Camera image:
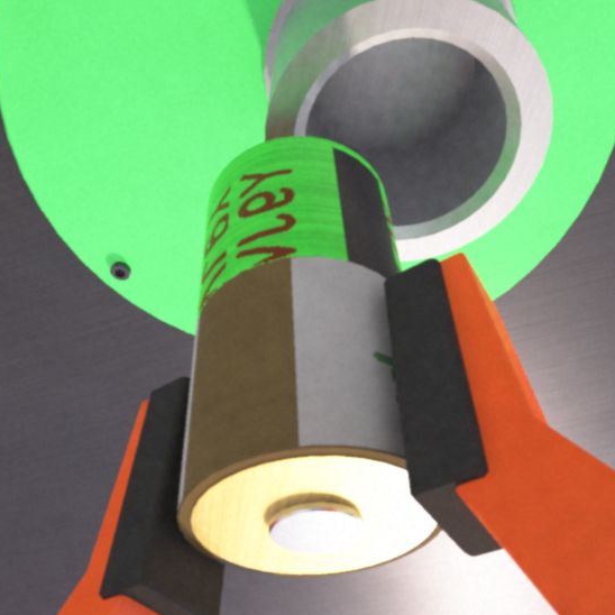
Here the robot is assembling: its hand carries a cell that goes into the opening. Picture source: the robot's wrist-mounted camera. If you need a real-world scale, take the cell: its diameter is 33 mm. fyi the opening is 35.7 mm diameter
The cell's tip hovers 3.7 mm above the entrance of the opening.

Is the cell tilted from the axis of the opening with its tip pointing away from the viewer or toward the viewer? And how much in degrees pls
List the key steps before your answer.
Tip at (297, 215)
50 mm back along its center line: (311, 445)
If it were straight, that would be at (289, 428)
The difference has a component of 20.3 px away from the viewer
At about 4.88 px/mm, that's 20.3 / 4.88 = 4.2 mm
Its back end leans asin(4.2 / 50) = 5° that way, so its tip points toward the viewer
So: Toward, 5 deg

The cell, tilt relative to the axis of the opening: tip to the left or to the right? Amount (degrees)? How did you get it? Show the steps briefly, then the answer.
Tip at (297, 215)
50 mm back along its center line: (311, 445)
If it were straight, that would be at (289, 428)
The difference has a component of 18.4 px to the right
At about 7.66 px/mm, that's 18.4 / 7.66 = 2.4 mm
Its back end leans asin(2.4 / 50) = 3° that way, so its tip points to the left
So: Left, 3 deg

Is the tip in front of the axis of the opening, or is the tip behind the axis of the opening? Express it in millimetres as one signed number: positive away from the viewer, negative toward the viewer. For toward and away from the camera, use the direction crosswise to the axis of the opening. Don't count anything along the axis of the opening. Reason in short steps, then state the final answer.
Tip at (297, 215), opening at (405, 147)
Gap along the axis ≈ 3.7 mm
Pushed straight in, it lands at (297, 204)
Its miss has a component of 46.7 px away from the viewer
Scale that way ≈ 4.91 px/mm
Offset = 46.7 / 4.91 = 9.5 mm
So: +9.5
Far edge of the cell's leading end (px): (307, 280)
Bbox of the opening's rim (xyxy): [304, 41, 509, 231]
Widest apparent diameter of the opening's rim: 209 px
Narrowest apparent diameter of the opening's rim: 184 px
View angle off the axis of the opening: 28 deg
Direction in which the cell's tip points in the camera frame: [-0.04, -0.73, 0.68]
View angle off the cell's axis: 37 deg
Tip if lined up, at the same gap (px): (407, 157)
